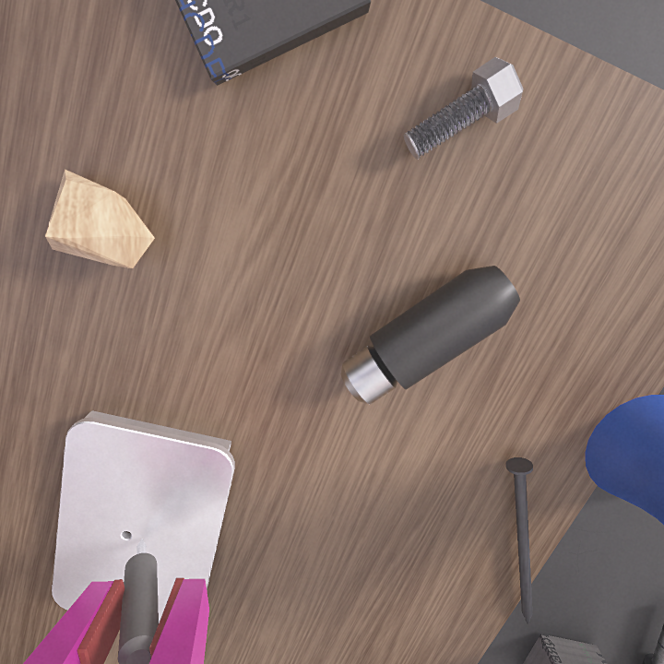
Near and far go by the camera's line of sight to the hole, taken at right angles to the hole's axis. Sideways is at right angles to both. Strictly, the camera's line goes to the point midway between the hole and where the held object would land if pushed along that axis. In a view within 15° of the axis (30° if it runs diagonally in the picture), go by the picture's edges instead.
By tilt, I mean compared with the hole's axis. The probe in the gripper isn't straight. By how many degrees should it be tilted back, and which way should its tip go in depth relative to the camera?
18°, tip toward the camera
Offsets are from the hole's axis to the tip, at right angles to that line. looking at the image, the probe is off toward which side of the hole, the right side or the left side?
the right side
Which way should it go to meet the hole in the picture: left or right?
Left
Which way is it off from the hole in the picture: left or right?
Right
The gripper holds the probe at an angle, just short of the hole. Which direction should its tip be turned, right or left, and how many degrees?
Right, 14 degrees
